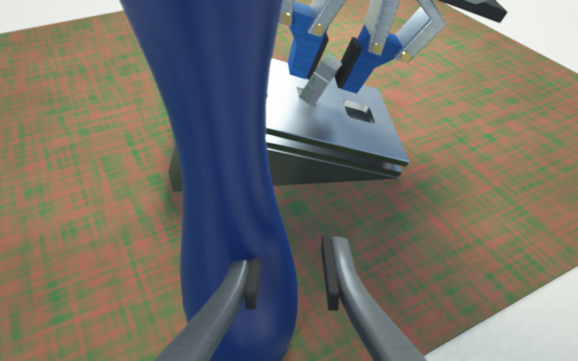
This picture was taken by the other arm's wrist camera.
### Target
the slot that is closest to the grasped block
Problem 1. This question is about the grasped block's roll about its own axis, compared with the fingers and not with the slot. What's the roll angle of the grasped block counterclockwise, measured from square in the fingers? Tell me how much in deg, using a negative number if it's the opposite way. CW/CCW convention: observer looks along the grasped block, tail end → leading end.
-27.2

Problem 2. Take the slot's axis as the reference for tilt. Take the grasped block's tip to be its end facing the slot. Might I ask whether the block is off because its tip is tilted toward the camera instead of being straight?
Yes

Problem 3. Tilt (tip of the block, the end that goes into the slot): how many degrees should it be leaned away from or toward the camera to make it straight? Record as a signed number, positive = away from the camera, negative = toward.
5.2°

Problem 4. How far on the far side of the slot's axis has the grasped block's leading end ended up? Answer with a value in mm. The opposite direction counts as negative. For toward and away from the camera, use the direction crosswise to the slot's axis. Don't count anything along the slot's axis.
-4.4

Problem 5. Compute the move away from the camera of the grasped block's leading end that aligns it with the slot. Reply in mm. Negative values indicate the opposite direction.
4.4

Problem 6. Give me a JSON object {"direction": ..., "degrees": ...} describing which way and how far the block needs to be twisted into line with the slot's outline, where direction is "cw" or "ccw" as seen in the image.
{"direction": "ccw", "degrees": 27.4}

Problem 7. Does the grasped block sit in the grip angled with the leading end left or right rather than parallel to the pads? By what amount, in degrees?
9.6° left
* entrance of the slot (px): [306, 97]
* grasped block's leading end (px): [309, 96]
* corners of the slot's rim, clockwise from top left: [296, 86], [312, 90], [316, 109], [299, 104]
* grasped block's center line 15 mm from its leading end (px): [325, 72]
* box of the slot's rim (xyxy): [296, 86, 316, 109]
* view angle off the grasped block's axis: 67.2°
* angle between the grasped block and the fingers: 9.8°
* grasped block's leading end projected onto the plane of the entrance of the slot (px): [307, 102]
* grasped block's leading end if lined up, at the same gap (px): [308, 91]
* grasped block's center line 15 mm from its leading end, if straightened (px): [321, 71]
